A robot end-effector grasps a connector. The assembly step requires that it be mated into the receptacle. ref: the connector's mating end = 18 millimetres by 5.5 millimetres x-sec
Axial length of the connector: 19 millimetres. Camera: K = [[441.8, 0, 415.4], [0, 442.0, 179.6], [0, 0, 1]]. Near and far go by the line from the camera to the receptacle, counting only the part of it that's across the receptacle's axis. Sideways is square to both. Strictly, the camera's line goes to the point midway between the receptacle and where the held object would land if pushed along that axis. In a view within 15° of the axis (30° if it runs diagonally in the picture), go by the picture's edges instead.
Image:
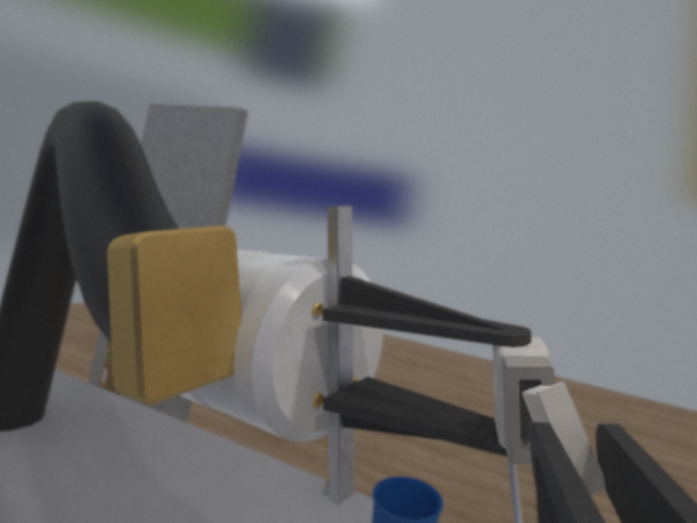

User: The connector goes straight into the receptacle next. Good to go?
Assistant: Not yet. Tilt the connector's rear end 11° left and 18° to the far side, pivoting on its leading end. Roll it 18° clockwise, as seen from its rear end. Shift the connector 2.4 mm left and 1.3 mm to the far side. Then push it straight in.
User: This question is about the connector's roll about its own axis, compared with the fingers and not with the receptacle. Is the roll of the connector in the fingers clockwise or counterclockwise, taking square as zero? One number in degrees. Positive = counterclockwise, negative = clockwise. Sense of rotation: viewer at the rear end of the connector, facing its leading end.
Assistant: 19
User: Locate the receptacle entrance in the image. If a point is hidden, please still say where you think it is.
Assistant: [531, 415]
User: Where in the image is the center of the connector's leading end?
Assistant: [547, 427]
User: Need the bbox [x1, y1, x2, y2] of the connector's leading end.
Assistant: [521, 384, 574, 474]
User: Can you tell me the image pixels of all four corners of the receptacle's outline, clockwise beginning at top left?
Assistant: [518, 379], [541, 379], [544, 451], [521, 451]
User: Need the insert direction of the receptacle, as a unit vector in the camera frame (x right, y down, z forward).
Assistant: [0.08, 0.06, 0.99]
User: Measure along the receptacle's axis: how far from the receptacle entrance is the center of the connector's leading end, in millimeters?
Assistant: 11.0 mm
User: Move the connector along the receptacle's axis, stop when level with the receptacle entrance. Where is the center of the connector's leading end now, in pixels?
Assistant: [538, 407]
